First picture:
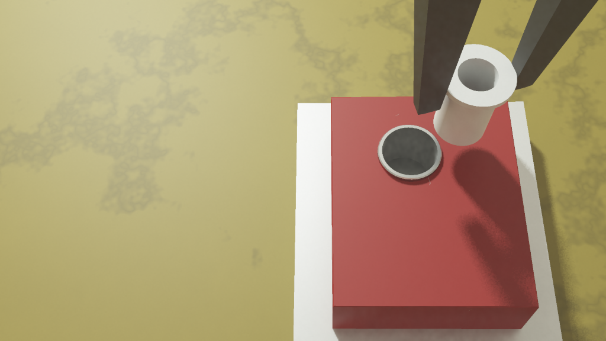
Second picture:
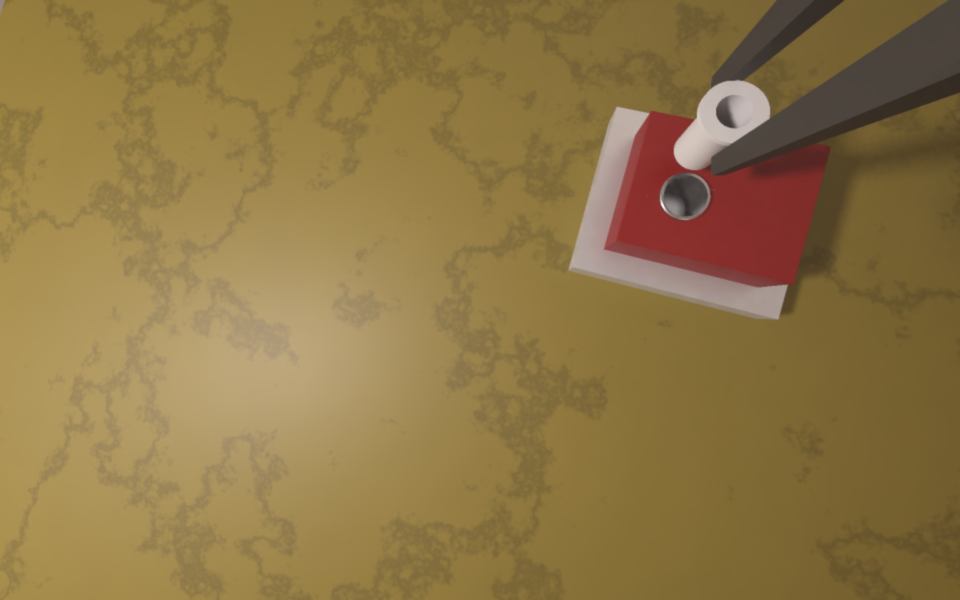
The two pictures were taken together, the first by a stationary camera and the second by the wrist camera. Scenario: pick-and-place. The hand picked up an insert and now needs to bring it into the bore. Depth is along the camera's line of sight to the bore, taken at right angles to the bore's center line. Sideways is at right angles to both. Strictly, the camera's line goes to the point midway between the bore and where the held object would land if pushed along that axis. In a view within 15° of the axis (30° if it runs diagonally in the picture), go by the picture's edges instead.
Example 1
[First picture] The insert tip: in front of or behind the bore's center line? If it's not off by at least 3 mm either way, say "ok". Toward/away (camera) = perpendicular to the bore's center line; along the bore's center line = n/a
Behind

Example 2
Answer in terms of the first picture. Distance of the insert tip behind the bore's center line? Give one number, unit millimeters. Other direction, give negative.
+9.3

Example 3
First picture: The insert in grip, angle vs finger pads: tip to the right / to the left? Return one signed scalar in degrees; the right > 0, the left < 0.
-5

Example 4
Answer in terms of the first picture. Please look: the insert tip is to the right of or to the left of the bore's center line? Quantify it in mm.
14.5 mm right

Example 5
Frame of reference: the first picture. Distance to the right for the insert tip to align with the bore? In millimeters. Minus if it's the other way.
-14.5
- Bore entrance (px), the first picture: (409, 150)
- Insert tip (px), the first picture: (459, 123)
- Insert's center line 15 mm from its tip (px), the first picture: (468, 99)
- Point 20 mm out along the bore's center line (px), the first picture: (415, 120)
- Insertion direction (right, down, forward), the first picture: [0.03, 0.48, 0.88]
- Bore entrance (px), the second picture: (685, 195)
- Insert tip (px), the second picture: (694, 150)
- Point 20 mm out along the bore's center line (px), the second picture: (708, 180)
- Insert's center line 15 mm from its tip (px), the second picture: (713, 132)
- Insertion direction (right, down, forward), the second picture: [0.11, 0.03, 0.99]
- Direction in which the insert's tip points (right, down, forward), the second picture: [0.10, 0.08, 0.99]
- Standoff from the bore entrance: 10.2 mm
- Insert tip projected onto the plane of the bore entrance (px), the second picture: (684, 160)
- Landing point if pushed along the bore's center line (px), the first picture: (454, 139)
